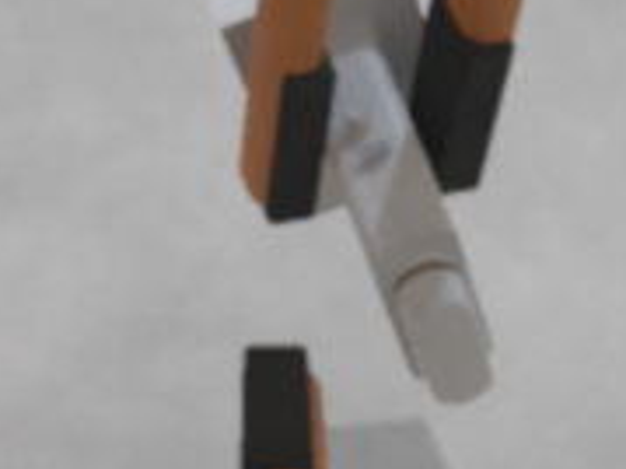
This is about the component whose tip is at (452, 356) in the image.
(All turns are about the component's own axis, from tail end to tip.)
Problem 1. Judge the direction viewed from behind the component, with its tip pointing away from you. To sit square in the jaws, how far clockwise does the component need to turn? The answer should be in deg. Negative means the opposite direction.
-21
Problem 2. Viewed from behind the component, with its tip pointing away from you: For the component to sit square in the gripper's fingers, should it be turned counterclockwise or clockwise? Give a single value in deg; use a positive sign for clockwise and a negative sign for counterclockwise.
-21
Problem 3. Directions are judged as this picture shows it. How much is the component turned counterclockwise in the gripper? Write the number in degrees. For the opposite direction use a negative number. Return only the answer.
+21
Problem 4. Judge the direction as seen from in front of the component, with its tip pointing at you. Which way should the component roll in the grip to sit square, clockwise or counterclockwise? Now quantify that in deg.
clockwise, 21 deg
